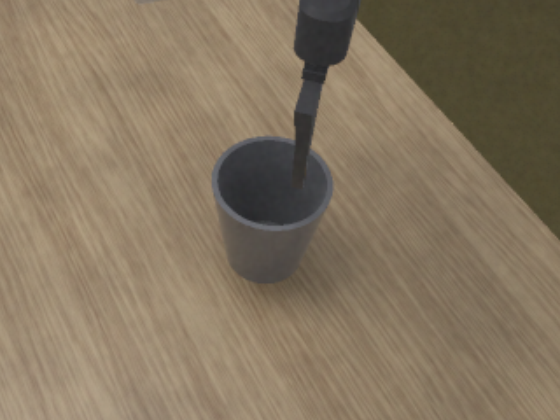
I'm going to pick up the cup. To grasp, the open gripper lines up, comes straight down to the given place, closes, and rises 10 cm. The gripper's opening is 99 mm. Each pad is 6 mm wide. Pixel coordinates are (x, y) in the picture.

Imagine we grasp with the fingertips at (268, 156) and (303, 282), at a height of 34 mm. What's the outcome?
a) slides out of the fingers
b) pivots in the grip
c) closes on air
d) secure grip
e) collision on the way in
d
